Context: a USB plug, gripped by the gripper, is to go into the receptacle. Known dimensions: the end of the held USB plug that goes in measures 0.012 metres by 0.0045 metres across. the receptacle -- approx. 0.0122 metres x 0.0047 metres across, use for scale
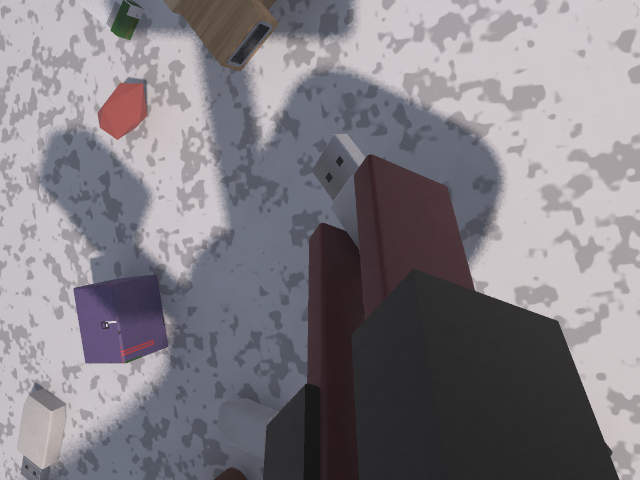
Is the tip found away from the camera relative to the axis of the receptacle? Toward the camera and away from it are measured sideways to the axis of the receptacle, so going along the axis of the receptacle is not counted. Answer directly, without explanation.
Yes

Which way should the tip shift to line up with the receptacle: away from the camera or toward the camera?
Toward

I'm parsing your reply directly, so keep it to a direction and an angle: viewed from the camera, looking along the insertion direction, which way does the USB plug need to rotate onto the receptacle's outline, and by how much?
clockwise 17°

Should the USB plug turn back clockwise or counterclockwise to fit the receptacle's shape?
clockwise

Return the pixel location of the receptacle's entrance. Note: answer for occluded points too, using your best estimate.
[249, 44]

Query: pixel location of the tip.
[328, 152]

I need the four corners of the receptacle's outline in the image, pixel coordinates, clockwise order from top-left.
[259, 23], [270, 27], [240, 64], [229, 61]

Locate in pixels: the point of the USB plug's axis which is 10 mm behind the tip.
[350, 182]

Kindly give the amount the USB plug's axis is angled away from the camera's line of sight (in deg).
59 degrees

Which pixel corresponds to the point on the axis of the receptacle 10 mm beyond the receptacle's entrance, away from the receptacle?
[272, 72]

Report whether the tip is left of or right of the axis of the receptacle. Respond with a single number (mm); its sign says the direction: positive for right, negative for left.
-1

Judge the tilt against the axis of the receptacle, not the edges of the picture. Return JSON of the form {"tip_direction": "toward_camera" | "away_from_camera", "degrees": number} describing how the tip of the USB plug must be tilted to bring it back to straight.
{"tip_direction": "toward_camera", "degrees": 12}

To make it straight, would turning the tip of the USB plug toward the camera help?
Yes

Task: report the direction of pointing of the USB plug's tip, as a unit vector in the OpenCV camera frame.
[-0.50, -0.76, 0.40]

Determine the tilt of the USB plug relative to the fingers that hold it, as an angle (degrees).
34 degrees

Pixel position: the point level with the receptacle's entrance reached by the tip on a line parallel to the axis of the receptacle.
[247, 49]
